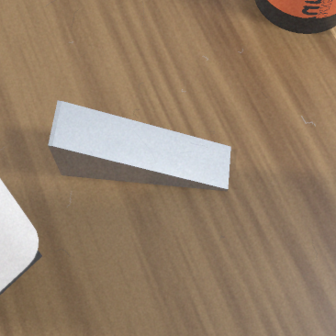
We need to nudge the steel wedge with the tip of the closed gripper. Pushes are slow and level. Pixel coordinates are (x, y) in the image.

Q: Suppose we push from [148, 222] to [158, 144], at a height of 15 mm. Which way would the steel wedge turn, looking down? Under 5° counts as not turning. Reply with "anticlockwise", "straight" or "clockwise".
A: anticlockwise
